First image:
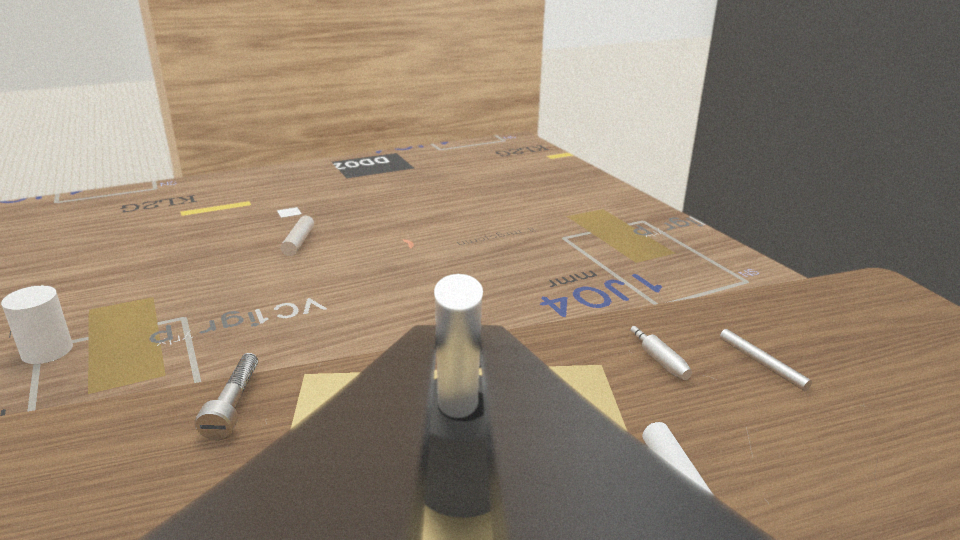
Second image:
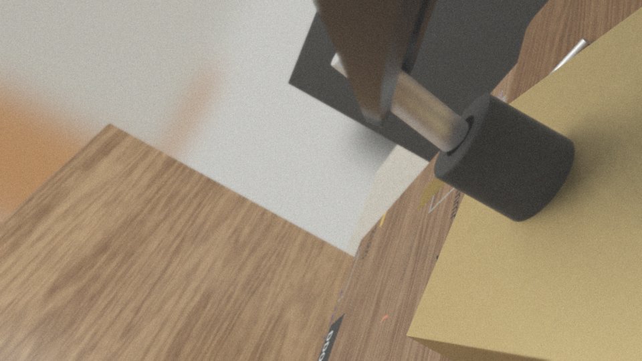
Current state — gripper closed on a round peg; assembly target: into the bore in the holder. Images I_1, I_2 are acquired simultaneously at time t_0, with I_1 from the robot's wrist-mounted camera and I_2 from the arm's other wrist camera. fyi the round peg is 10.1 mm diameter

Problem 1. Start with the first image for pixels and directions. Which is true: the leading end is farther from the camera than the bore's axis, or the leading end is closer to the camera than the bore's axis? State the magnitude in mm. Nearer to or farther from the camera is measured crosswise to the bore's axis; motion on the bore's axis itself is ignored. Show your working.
The first image: leading end at (457, 400), bore at (463, 404)
The second image: leading end at (454, 136), bore at (460, 135)
Let g be the gap along the axis, d the offset away from the first image's camera, and s the offset to the right in the first image
s ≈ -1.4 mm
In the first image it looks 0.9 mm out along the axis: 0.78 g + 0.63 d = 0.9
In the second image it looks 1.2 mm out along the axis: 0.97 g + 0.21 d + 0.12 s = 1.2
Solving: g = 1.5 mm, d = -0.4 mm
Answer: 0.4 mm closer
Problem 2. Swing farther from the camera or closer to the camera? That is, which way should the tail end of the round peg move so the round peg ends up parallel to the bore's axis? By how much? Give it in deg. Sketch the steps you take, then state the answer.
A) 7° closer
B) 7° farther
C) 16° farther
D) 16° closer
If it were straight, the round peg would be seen about 51° from end-on
It's seen about 35° from end-on
Its tail end leans 51 - 35 = 16° closer to the camera, so its leading end points farther from the camera
Answer: C
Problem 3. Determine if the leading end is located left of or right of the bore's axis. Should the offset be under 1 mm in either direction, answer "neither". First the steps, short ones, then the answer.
Leading end at (457, 400), bore at (463, 404)
Gap along the axis ≈ 1.5 mm
Pushed straight in, it lands at (457, 405)
Its miss has a component of 5.4 px left
Scale that way ≈ 3.92 px/mm
Offset = 5.4 / 3.92 = 1.4 mm
Answer: Left
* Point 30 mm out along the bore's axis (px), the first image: (463, 303)
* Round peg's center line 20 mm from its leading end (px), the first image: (458, 350)
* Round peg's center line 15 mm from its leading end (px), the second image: (415, 105)
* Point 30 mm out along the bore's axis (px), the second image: (367, 83)
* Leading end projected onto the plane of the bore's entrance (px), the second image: (459, 139)
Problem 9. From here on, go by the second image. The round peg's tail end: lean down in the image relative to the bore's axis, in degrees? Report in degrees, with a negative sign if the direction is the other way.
-8
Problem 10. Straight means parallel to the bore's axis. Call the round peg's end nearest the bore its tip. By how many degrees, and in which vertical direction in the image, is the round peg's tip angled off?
8° down
